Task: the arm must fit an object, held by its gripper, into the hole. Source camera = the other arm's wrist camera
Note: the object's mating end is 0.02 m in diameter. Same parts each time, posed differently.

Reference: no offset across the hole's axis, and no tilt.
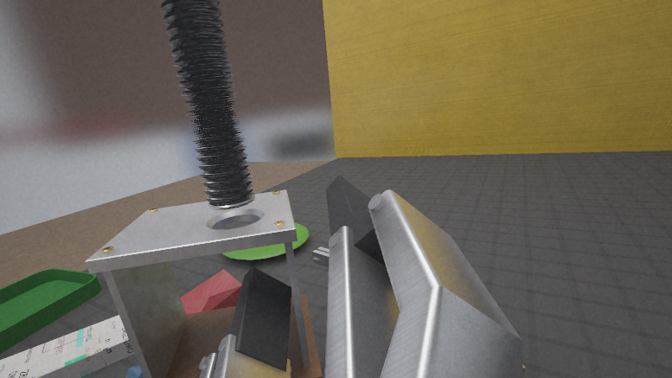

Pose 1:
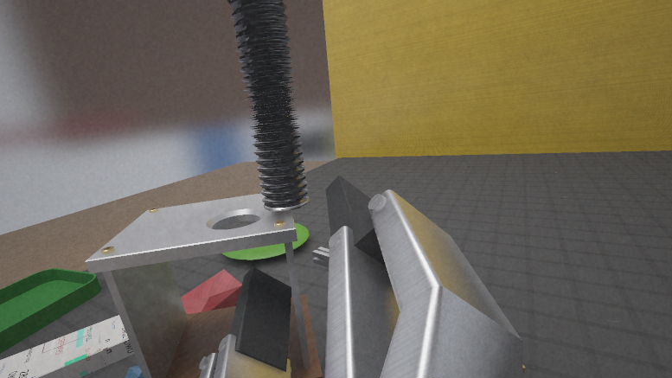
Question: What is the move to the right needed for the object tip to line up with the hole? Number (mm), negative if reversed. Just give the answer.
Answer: -21.9

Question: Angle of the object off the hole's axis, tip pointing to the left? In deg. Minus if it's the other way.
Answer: 0

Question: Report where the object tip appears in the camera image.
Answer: (286,204)

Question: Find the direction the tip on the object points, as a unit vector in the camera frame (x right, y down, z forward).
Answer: [0.12, 0.93, 0.35]

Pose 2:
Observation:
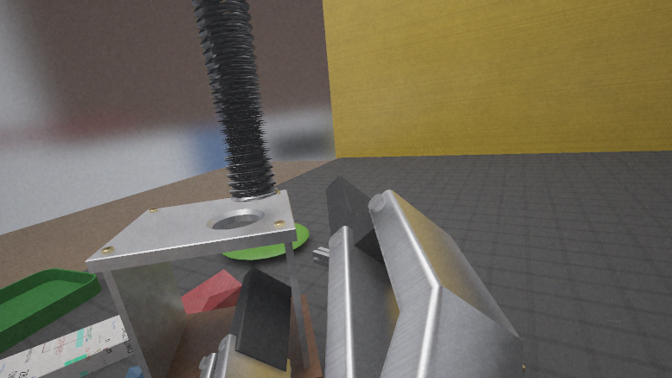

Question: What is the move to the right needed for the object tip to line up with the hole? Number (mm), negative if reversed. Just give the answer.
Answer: -9.3

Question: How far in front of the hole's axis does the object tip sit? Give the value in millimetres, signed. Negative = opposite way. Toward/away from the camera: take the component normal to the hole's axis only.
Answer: 2.8

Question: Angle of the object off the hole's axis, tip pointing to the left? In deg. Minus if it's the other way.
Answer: 1

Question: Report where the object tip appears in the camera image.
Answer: (254,196)

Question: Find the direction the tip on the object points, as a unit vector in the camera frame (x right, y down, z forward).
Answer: [0.13, 0.95, 0.28]

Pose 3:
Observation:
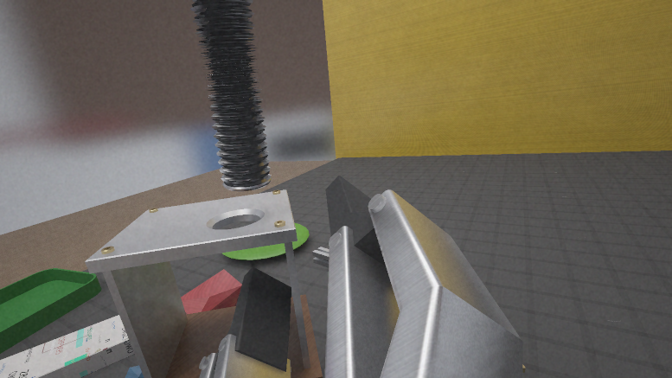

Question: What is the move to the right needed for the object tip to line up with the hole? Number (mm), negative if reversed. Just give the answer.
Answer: -7.4

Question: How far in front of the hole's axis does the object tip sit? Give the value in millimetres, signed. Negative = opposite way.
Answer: 2.0

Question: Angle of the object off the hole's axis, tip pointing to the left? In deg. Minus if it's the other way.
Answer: 2

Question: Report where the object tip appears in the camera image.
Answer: (247,183)

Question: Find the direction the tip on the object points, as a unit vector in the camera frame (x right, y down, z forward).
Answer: [0.05, 0.89, 0.45]

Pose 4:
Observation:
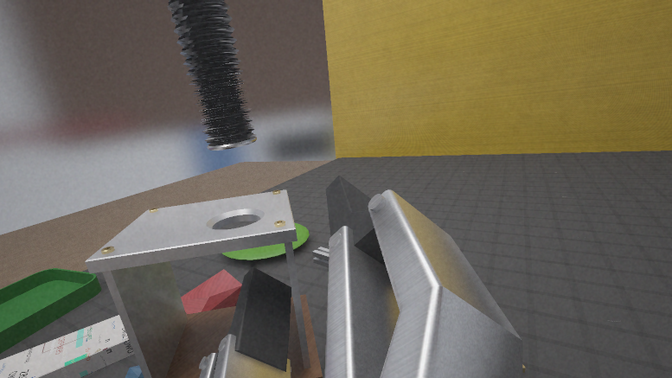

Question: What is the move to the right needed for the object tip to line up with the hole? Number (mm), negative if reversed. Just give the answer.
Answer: -4.7

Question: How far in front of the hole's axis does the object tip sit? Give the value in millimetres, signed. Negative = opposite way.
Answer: 1.4

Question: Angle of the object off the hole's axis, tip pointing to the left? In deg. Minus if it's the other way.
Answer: -3

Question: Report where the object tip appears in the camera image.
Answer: (232,144)

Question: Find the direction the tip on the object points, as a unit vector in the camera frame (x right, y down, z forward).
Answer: [0.16, 0.91, 0.39]
